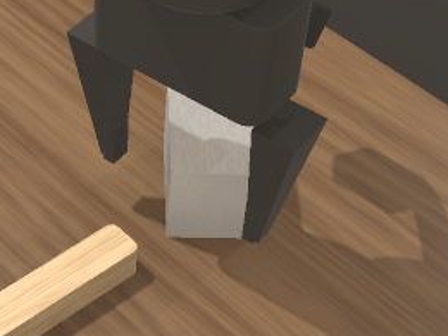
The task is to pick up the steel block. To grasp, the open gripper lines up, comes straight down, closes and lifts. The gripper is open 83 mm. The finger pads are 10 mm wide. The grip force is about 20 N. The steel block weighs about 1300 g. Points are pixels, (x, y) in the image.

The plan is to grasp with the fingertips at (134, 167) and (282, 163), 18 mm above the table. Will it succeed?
Yes.
